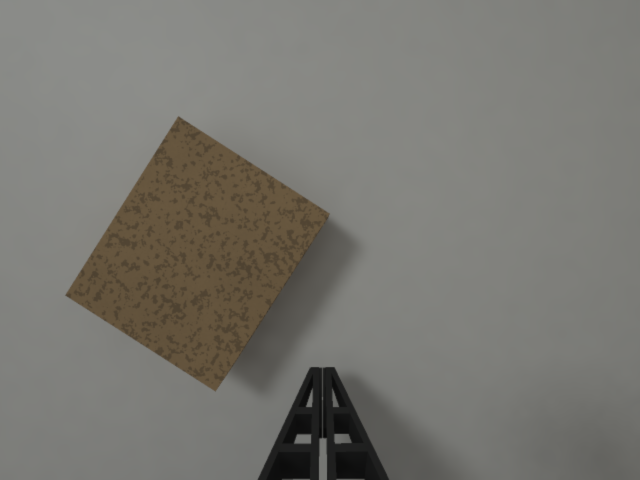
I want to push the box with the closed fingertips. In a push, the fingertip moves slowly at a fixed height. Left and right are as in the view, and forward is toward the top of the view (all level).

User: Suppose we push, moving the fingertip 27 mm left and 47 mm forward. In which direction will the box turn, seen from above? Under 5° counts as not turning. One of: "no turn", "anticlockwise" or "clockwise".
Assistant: anticlockwise
